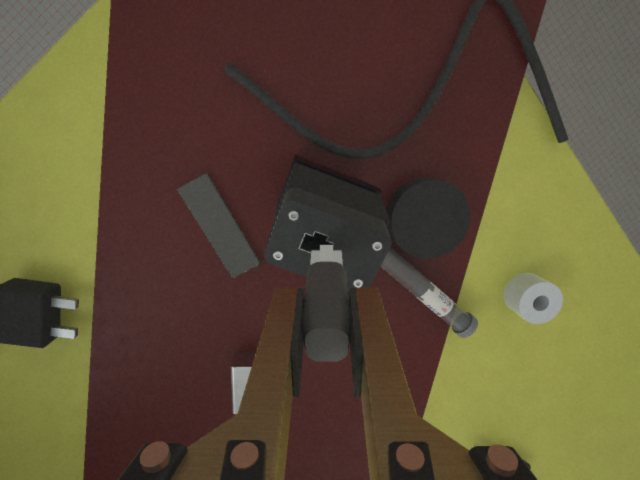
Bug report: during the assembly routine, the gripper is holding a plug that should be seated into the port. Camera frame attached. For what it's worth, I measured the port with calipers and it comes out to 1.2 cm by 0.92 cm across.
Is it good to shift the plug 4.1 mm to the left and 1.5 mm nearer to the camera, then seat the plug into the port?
Not yet. Twist the plug 22° clockwise, as seen from its tail end. Then make that move, and push it straight in.
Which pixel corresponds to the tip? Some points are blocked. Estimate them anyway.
(326, 257)
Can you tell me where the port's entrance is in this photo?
(316, 246)
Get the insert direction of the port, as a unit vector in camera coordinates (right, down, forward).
[0.02, -0.43, 0.90]
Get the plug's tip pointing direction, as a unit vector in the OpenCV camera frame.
[0.02, -0.43, 0.90]
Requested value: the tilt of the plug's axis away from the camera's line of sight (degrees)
28°
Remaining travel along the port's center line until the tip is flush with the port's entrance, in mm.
6.7 mm
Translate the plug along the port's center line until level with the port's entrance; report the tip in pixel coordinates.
(326, 249)
